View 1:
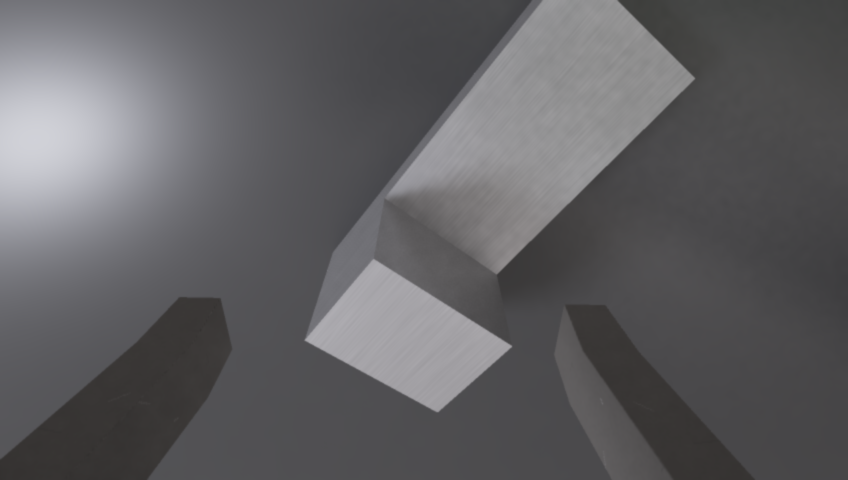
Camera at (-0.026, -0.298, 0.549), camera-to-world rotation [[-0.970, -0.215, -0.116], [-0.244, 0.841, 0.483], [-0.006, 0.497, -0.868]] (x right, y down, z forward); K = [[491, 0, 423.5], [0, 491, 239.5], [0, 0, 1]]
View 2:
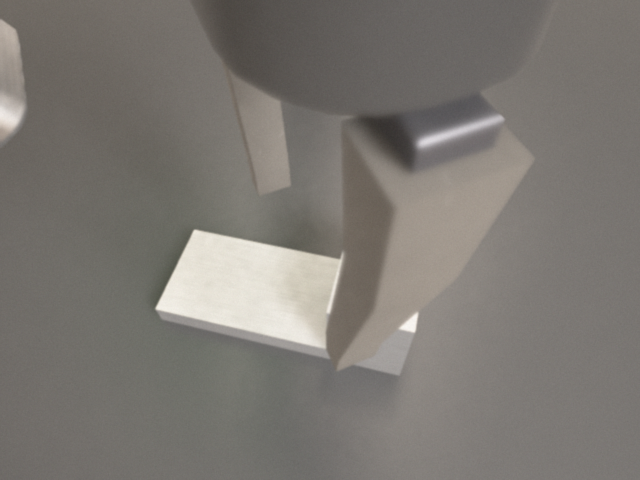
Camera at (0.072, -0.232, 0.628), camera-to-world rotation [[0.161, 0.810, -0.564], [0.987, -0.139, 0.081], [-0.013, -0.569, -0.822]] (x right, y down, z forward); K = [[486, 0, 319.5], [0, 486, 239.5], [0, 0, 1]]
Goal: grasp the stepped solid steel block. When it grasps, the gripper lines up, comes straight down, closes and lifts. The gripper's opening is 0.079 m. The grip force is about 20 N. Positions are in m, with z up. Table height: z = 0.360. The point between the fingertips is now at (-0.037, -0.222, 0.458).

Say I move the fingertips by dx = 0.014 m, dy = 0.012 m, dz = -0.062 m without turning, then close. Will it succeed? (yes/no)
no

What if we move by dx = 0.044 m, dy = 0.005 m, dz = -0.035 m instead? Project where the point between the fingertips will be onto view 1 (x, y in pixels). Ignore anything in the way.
(249, 233)

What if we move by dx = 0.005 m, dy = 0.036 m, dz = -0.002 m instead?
(349, 417)
